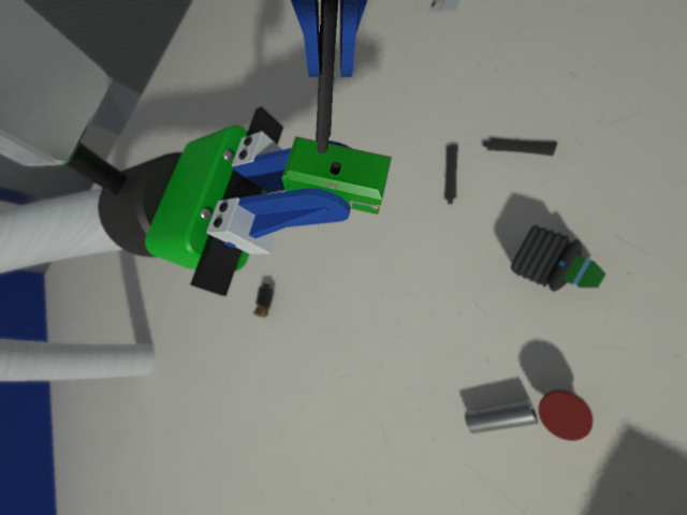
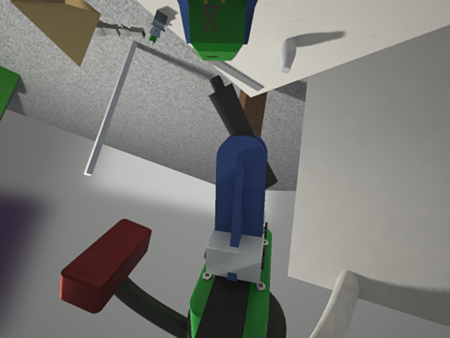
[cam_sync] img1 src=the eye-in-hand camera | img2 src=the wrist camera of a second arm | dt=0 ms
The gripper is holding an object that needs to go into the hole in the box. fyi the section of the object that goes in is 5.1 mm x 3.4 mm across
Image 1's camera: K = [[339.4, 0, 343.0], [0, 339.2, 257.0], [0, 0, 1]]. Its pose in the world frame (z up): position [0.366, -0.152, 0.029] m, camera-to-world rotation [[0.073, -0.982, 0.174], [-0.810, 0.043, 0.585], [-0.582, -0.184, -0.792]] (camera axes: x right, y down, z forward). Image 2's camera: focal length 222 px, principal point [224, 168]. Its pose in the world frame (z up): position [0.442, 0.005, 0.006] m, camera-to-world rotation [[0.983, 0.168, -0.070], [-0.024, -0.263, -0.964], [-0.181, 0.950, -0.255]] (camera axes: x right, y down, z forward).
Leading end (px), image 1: [322, 150]
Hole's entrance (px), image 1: [335, 168]
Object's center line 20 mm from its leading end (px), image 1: [325, 91]
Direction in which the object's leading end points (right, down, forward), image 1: [-0.09, 0.70, 0.71]
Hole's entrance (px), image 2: [212, 56]
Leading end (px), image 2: [214, 77]
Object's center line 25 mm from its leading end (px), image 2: [239, 129]
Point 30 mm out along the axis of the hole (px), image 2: [212, 125]
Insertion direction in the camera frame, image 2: [0.01, -0.93, -0.36]
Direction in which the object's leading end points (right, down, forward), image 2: [-0.45, -0.84, -0.30]
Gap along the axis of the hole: 8.4 mm
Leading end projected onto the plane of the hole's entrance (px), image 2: [214, 55]
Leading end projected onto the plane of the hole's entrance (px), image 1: [323, 163]
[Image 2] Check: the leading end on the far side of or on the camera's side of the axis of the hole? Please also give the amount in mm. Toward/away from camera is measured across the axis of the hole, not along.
4.9 mm to the camera's side
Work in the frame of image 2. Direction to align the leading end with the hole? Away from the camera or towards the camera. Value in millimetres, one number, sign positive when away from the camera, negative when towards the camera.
4.9
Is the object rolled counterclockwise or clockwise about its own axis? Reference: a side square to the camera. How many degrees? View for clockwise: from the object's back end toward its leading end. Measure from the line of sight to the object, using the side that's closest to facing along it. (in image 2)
Unclear from this view: somewhere between 15 degrees clockwise and 25 degrees counterclockwise. I'd look again from closer, or from another side.
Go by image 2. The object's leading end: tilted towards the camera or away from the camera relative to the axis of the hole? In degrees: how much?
3 degrees away
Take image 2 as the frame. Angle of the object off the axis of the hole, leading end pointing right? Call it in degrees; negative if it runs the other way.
-28
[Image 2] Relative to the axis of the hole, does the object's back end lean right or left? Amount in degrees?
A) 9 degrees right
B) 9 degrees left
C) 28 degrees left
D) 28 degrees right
D
